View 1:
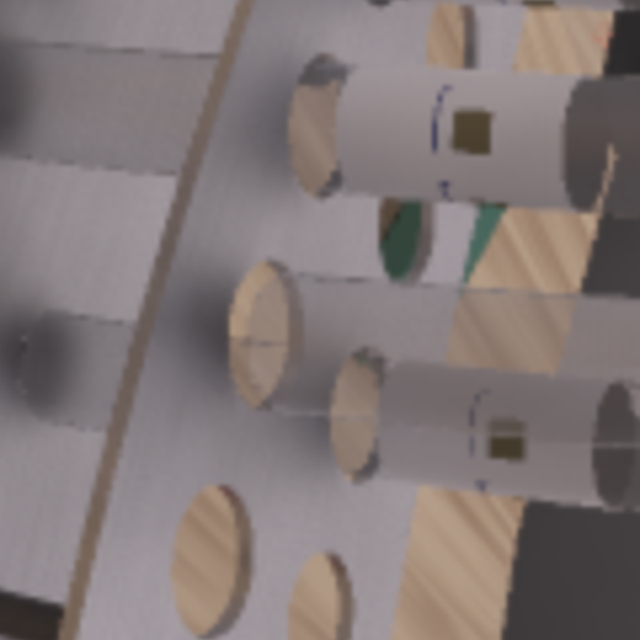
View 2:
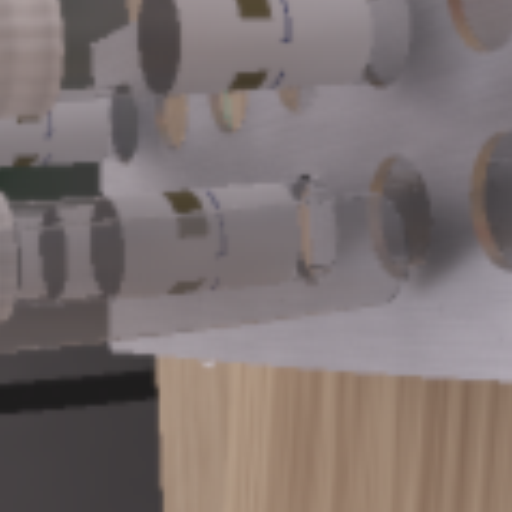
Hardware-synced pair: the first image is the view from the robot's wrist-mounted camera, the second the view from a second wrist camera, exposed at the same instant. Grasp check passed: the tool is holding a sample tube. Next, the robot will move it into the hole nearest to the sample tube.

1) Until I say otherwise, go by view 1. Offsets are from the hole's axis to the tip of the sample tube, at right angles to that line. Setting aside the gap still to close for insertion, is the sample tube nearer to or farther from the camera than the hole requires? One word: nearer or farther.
nearer
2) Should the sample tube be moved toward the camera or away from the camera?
away from the camera
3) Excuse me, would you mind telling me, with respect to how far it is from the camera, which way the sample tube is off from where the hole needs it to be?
Too near the camera
